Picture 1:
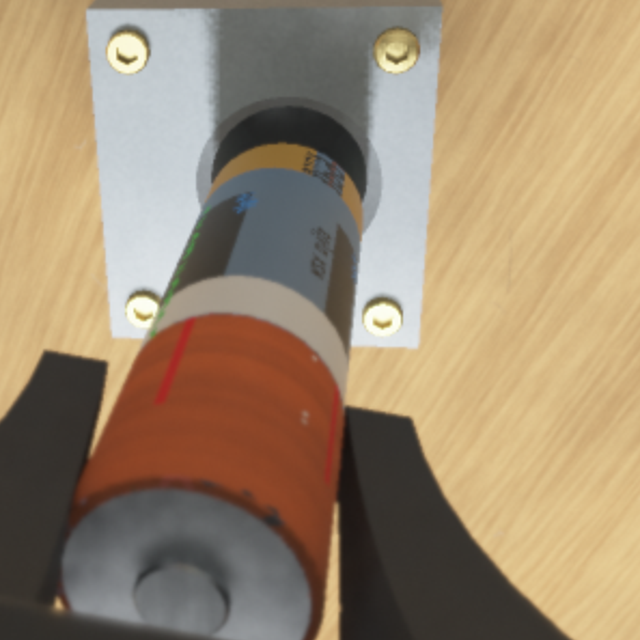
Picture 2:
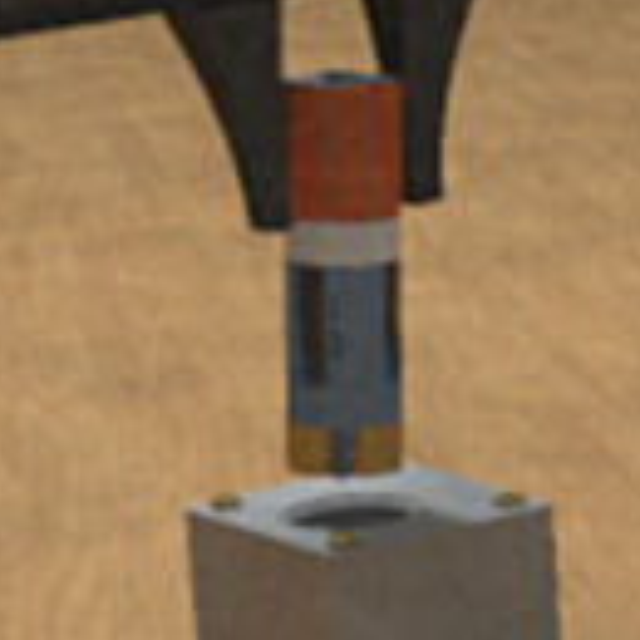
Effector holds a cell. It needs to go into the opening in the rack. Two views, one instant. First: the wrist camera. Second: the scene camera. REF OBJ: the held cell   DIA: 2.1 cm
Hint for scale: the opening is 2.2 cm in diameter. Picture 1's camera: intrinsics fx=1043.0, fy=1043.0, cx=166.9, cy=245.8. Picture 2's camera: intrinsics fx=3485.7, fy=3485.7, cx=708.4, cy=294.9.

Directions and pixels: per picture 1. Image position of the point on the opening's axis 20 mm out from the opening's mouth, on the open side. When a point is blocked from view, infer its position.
(281, 249)
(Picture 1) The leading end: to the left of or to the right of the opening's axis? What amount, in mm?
Left, 0.1 mm
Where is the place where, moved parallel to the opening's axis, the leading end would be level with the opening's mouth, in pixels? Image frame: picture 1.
(286, 193)
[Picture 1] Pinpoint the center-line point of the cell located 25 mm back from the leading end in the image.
(260, 305)
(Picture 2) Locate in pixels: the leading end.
(344, 467)
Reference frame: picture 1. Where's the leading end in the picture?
(283, 216)
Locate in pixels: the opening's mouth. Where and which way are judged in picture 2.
(350, 510)
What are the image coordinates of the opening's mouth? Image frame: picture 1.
(287, 185)
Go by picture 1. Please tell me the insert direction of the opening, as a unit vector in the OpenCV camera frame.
[0.14, -0.44, 0.89]
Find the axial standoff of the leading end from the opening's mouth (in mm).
7.7 mm
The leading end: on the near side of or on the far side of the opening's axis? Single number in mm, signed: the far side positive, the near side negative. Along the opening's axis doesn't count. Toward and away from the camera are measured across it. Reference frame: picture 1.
1.3
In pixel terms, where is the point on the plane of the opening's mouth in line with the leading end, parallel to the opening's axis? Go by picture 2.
(348, 508)
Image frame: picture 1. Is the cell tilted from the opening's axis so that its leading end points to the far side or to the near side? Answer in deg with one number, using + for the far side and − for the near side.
1
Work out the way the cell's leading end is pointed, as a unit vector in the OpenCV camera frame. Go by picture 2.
[-0.01, 0.99, 0.17]
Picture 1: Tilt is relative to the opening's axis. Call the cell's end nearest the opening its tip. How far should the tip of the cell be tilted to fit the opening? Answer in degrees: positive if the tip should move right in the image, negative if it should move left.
-4°
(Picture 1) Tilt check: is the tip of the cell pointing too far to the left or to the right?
right
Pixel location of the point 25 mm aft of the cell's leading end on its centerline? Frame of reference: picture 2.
(343, 330)
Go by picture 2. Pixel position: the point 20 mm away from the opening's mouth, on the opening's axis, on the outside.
(342, 401)
